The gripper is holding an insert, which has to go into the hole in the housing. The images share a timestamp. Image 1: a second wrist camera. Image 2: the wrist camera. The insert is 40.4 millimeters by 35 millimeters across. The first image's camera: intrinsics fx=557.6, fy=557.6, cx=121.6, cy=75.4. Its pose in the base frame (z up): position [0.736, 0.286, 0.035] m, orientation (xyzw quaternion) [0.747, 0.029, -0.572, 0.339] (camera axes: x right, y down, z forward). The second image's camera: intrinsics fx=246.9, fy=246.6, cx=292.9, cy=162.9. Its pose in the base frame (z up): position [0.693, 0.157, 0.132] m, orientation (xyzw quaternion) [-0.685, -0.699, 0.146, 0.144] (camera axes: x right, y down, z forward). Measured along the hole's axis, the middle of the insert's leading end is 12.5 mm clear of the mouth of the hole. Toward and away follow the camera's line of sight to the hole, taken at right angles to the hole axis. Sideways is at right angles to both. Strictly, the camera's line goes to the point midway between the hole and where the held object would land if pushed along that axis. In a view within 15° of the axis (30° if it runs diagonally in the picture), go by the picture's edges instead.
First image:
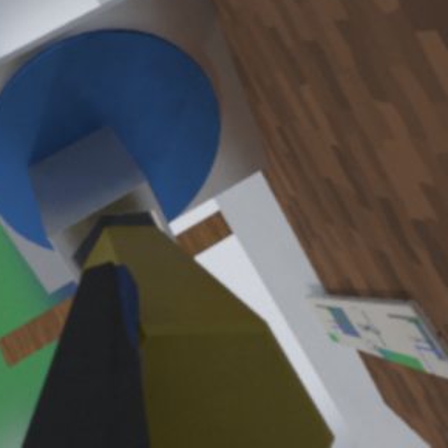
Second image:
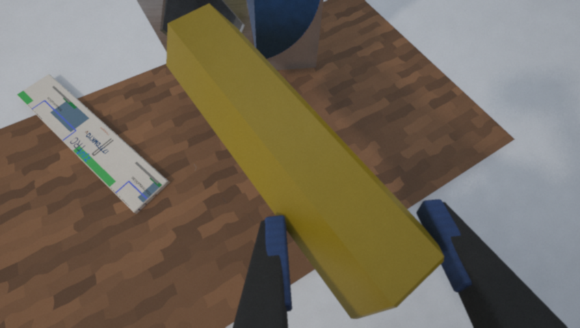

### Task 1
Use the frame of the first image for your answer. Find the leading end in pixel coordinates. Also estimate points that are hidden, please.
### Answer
(131, 272)

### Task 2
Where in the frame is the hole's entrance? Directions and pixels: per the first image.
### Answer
(122, 252)

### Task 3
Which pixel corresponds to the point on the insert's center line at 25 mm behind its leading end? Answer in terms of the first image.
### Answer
(137, 286)

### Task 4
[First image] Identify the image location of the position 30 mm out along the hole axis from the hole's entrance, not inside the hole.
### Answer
(147, 304)

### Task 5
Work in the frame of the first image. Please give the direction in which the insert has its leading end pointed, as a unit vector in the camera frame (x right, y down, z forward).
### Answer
[-0.07, 0.15, 0.99]

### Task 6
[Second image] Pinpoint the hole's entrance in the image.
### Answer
(202, 27)

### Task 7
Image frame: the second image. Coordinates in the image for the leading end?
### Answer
(201, 44)

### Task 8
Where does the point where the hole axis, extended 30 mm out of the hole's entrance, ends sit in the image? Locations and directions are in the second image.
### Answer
(199, 71)

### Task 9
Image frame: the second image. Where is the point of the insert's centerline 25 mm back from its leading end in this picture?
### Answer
(227, 75)

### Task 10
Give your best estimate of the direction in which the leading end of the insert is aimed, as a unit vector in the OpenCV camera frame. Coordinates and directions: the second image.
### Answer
[-0.60, -0.74, 0.30]

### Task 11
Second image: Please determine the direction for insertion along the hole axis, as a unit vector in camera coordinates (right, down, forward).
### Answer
[-0.09, -0.91, 0.40]

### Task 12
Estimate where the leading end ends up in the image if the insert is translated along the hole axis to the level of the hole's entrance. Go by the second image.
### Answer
(203, 27)

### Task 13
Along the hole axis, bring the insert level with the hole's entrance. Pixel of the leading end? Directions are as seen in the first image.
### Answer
(121, 252)

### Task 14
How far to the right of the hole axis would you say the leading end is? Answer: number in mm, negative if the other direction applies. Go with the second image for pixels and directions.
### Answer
0

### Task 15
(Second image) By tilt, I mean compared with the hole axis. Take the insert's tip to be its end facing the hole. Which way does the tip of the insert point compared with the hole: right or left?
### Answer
Left

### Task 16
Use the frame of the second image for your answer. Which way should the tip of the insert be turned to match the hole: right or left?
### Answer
Right

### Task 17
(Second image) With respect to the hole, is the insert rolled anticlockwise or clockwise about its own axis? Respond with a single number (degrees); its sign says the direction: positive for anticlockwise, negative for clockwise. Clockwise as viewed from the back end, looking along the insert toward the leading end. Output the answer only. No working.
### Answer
1
